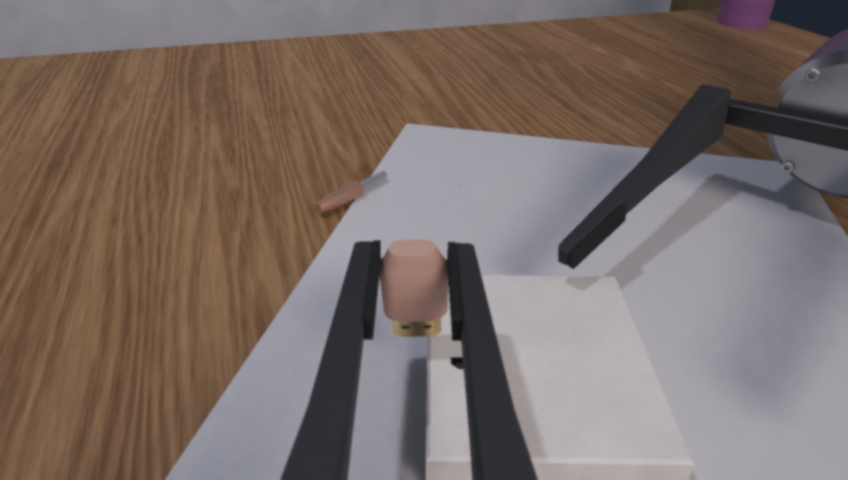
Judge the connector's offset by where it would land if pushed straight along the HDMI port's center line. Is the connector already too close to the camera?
No
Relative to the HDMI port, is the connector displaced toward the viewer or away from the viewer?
Away from the viewer
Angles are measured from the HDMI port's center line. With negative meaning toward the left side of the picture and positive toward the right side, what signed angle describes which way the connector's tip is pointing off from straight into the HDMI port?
+2°
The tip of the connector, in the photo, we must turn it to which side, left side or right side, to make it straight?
left
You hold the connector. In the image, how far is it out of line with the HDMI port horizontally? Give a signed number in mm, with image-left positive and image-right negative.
+17.1 mm
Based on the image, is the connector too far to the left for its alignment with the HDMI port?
Yes
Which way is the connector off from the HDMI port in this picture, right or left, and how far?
Left, 17.1 mm
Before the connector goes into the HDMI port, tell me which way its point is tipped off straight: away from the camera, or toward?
Away
